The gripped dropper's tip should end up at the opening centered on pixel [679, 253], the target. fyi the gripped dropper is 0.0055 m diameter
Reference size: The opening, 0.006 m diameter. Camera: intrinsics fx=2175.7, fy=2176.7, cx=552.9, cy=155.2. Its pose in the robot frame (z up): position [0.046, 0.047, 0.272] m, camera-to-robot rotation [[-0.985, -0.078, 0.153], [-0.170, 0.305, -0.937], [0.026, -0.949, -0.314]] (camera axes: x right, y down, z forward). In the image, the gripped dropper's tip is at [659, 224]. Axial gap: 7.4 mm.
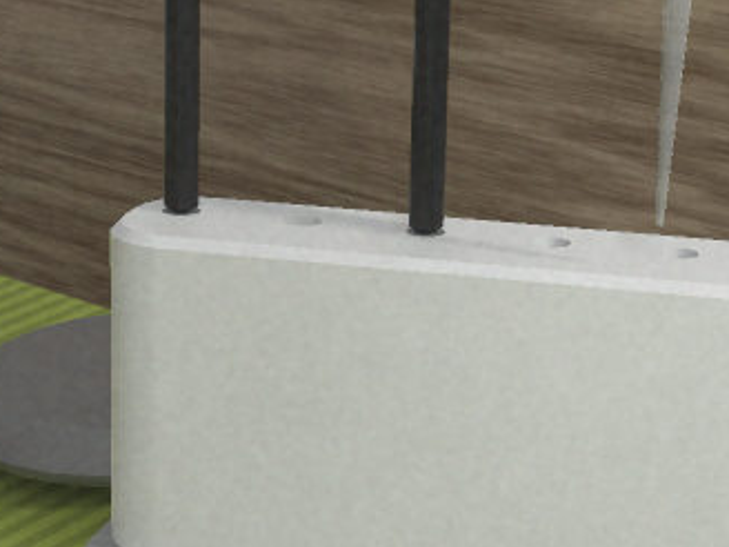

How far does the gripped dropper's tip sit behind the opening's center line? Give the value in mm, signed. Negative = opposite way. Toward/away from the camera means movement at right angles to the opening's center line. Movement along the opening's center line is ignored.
-12
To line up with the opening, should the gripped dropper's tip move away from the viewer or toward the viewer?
Away
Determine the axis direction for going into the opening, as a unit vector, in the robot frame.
[0.00, 0.09, -1.00]
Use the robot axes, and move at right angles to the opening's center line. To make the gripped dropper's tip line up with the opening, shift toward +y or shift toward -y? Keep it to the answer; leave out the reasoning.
-y
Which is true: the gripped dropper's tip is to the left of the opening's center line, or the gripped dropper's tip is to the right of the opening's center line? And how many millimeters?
Left, 3 mm
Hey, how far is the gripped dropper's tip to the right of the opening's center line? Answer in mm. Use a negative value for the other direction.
-3
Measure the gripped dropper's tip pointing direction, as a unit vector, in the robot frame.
[0.02, 0.09, -1.00]
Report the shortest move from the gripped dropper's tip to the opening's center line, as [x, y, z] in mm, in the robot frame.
[-2.0, -12.0, -1.1]
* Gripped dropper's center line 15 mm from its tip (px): [667, 125]
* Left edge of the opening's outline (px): [659, 252]
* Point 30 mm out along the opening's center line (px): [690, 60]
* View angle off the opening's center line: 74.5°
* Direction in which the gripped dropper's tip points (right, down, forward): [-0.07, 0.97, 0.23]
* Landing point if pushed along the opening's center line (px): [656, 273]
